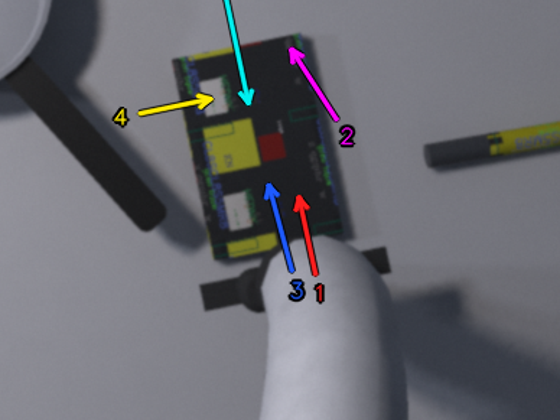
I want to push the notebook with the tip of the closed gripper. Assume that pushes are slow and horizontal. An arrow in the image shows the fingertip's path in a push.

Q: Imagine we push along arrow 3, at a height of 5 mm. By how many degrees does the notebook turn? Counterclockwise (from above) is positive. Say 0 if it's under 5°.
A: 0
